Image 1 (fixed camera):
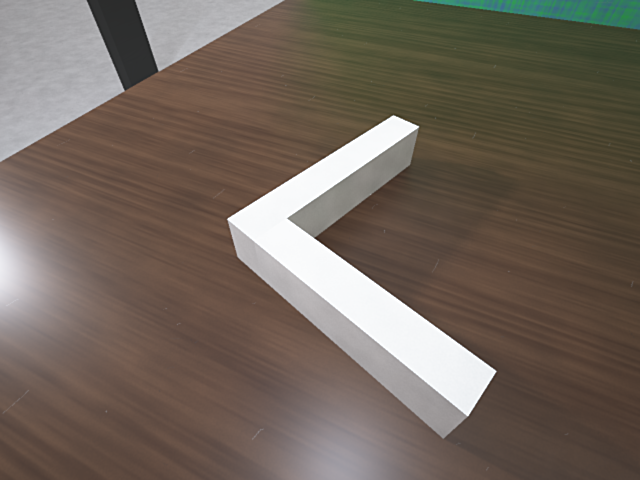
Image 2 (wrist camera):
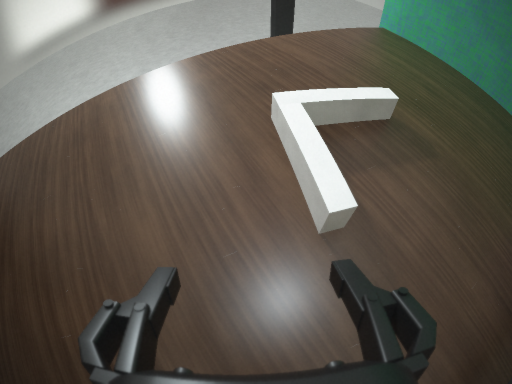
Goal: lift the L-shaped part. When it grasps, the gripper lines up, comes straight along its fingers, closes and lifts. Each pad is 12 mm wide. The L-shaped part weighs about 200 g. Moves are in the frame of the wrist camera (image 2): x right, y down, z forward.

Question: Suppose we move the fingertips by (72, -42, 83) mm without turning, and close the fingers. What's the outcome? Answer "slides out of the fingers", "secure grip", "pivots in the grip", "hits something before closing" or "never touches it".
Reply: secure grip
